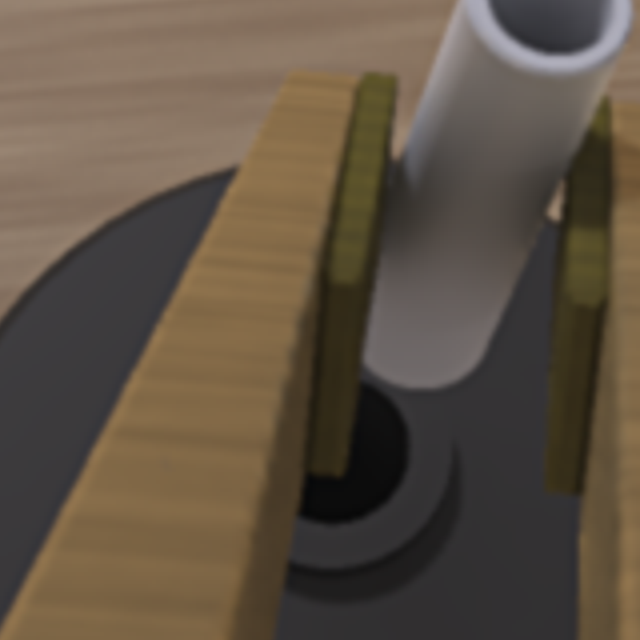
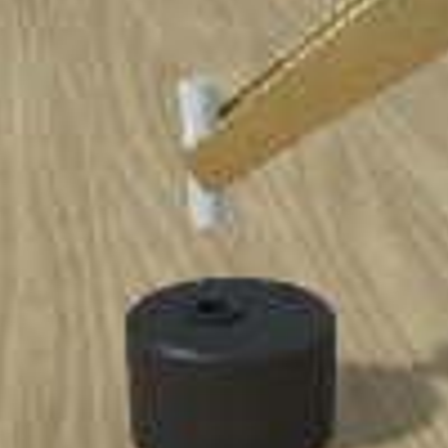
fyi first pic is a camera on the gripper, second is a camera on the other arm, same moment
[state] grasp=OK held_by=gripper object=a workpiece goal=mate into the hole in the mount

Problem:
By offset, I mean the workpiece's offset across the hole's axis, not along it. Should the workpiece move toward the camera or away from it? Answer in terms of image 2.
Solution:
toward

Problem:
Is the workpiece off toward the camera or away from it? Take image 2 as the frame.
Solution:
away

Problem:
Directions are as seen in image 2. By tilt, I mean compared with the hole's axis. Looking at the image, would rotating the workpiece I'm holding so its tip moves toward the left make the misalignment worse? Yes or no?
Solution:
No

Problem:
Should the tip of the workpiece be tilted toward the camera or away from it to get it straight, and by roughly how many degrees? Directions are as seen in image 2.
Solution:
Away from the camera, 7.6°
